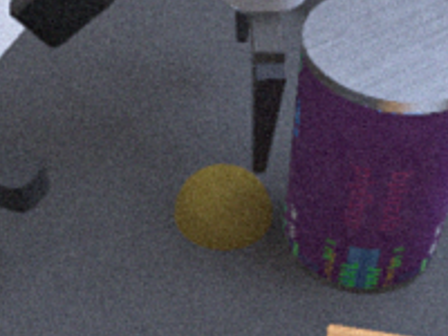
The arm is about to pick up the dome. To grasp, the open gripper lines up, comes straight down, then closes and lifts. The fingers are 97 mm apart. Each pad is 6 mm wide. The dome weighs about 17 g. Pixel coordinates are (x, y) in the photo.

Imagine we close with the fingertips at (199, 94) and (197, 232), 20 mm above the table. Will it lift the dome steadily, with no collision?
No
